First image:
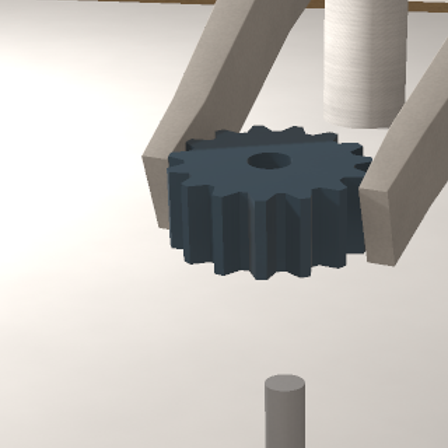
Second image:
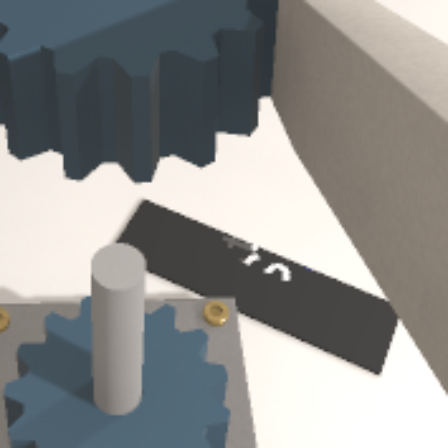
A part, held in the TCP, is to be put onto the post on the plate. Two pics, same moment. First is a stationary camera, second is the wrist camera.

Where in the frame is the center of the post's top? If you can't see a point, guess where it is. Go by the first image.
[284, 382]
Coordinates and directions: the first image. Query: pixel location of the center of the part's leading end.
[270, 236]
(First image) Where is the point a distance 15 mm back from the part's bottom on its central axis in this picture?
[269, 176]
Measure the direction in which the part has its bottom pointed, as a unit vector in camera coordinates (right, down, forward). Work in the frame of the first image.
[-0.01, 0.90, 0.43]
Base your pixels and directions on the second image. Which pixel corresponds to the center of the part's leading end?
[122, 76]
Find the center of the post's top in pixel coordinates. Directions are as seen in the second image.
[118, 266]
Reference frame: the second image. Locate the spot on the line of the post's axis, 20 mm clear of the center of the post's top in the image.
[118, 194]
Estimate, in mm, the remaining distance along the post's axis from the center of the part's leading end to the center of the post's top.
41 mm
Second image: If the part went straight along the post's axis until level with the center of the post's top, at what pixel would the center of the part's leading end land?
[120, 235]
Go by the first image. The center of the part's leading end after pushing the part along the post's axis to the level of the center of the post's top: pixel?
[272, 393]
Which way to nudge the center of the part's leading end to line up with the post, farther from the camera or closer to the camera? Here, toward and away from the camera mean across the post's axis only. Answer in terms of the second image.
closer
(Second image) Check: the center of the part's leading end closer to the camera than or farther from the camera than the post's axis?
farther
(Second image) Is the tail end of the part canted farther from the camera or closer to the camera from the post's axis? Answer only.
farther
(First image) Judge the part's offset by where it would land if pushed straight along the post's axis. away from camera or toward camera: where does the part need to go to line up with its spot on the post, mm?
away from camera, 6 mm
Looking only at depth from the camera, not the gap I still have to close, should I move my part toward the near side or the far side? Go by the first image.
Toward the far side.
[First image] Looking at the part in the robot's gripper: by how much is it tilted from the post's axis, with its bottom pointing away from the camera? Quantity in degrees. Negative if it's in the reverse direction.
5
